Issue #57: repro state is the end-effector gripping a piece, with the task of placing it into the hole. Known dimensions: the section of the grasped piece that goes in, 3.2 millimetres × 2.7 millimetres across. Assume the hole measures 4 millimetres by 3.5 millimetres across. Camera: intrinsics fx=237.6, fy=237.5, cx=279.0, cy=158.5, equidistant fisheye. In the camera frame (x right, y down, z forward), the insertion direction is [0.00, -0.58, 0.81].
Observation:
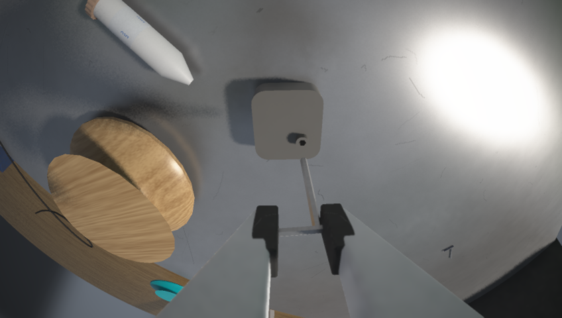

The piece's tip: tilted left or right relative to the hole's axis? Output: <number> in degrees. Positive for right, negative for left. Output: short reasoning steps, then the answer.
Tip at (303, 159)
30 mm back along its center line: (314, 212)
If it were straight, that would be at (309, 209)
The difference has a component of 3.9 px right
At about 2.82 px/mm, that's 3.9 / 2.82 = 1.4 mm
Its rear end leans asin(1.4 / 30) = 3° that way, so its tip points left
Answer: -3
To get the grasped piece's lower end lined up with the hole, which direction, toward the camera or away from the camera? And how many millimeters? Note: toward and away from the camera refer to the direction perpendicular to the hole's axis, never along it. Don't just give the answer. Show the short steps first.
Tip at (303, 159), hole at (302, 142)
Gap along the axis ≈ 20.4 mm
Pushed straight in, it lands at (300, 136)
Its miss has a component of 6.4 px toward the camera
Scale that way ≈ 1.63 px/mm
Offset = 6.4 / 1.63 = 3.9 mm
Answer: Away, 3.9 mm
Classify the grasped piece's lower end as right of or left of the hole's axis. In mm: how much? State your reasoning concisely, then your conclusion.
Tip at (303, 159), hole at (302, 142)
Gap along the axis ≈ 20.4 mm
Pushed straight in, it lands at (300, 136)
Its miss has a component of 1.3 px left
Scale that way ≈ 1.91 px/mm
Offset = 1.3 / 1.91 = 0.7 mm
Answer: Left, 0.7 mm
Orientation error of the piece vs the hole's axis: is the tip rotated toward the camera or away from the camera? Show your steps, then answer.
If it were straight, the piece would be seen about 36° from end-on
It's seen about 40° from end-on
Its rear end leans 40 - 36 = 4° away from the camera, so its tip points toward the camera
Answer: Toward
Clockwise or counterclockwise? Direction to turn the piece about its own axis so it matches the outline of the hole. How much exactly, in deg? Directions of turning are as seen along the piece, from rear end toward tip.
Can't tell exactly from this view: somewhere between 35° clockwise and 11° counterclockwise. A closer look or another angle would help.
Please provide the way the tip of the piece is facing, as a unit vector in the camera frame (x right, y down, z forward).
[-0.06, -0.63, 0.78]
